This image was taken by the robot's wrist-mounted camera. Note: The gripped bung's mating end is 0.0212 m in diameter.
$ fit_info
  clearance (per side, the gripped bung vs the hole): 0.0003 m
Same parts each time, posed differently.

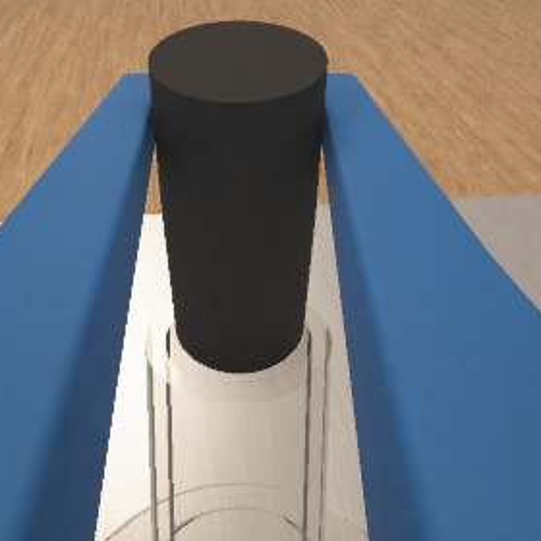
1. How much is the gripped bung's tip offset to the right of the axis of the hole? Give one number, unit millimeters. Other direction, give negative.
+0.2

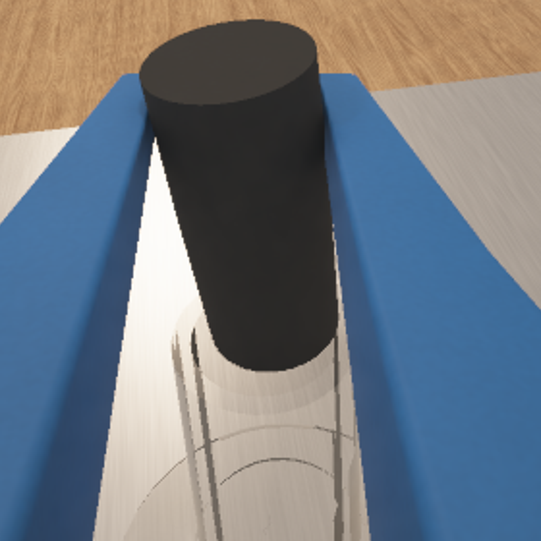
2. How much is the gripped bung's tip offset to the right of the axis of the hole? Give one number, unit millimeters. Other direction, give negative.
+1.7

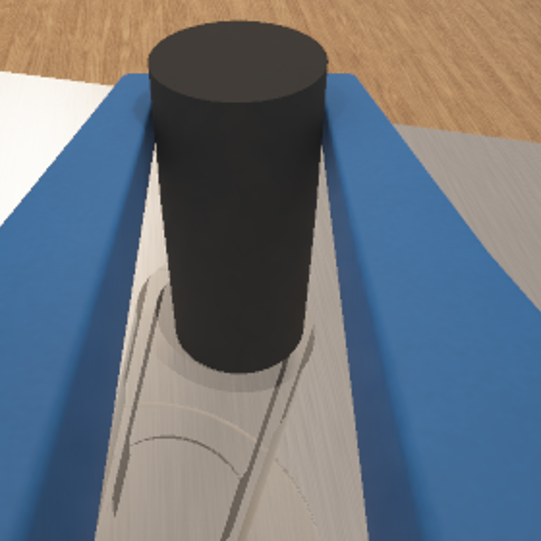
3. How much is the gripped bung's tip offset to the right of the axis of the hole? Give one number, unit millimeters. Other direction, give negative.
+2.1

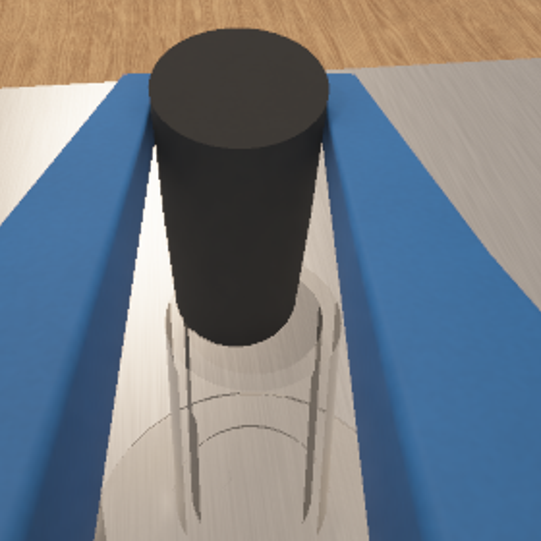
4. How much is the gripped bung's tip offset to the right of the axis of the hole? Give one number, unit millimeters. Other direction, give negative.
-2.7

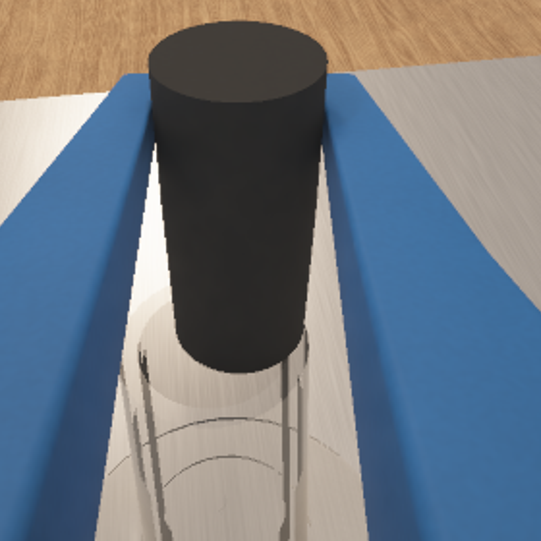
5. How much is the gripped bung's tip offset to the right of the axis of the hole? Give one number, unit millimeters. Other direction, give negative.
+4.0

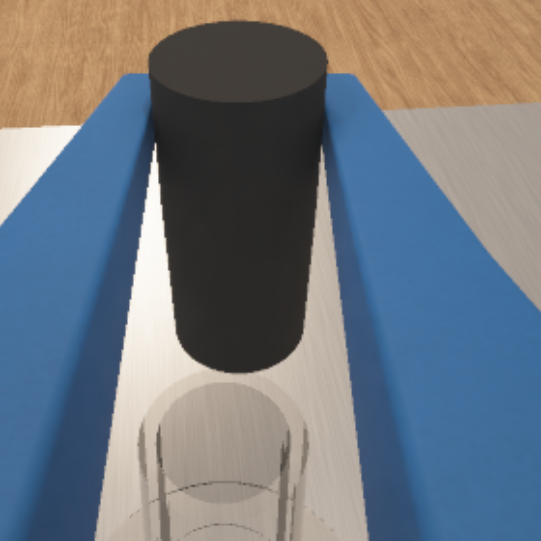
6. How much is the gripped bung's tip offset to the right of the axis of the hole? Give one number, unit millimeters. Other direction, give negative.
+2.3

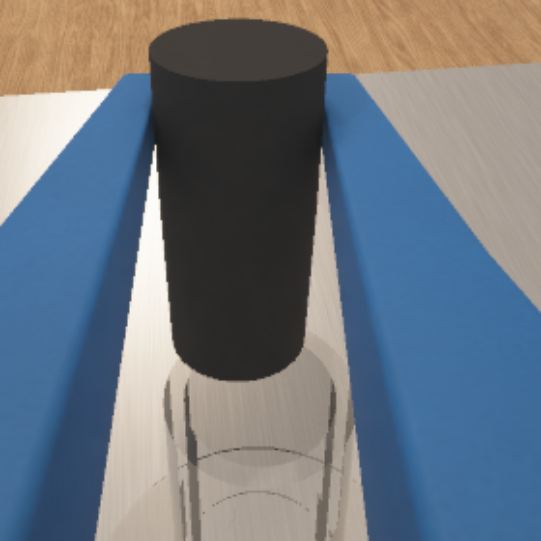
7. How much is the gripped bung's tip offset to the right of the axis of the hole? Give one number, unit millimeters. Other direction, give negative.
-3.1

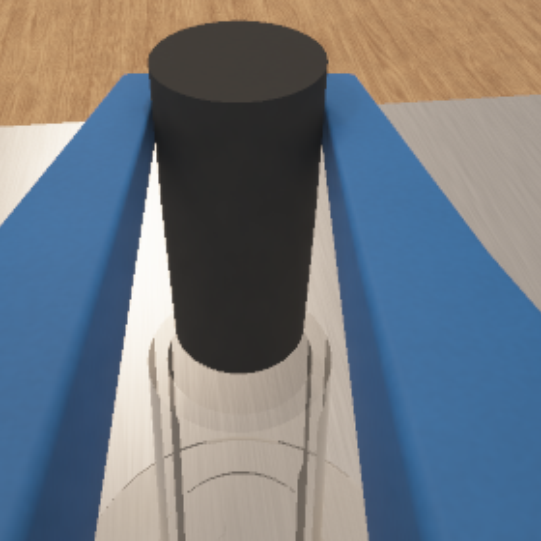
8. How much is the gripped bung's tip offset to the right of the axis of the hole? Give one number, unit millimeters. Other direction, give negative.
0.0
